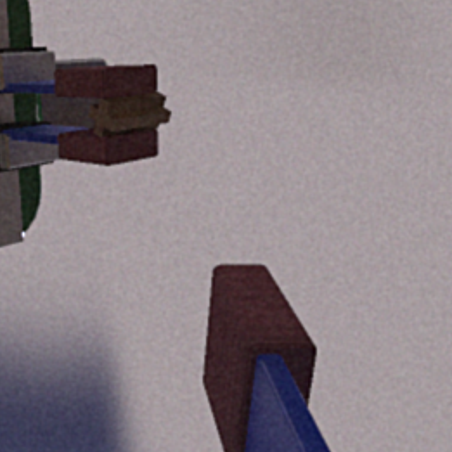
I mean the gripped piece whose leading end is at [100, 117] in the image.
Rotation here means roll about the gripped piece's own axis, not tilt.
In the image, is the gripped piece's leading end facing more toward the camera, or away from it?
toward
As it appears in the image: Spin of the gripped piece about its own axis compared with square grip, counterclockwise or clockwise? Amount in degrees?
21 deg clockwise
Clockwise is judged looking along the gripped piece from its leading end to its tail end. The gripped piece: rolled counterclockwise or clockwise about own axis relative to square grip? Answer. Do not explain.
clockwise
